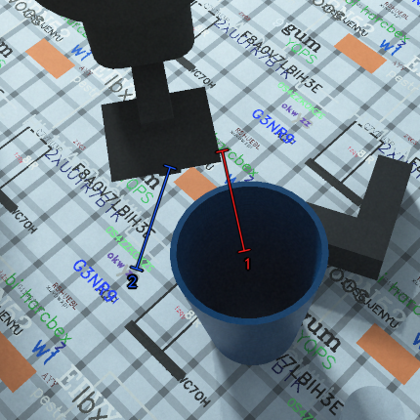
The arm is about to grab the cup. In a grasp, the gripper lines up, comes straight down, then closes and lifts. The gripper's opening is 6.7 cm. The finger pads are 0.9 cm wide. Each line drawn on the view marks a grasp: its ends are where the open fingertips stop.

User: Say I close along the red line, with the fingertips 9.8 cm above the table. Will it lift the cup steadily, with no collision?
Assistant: Yes
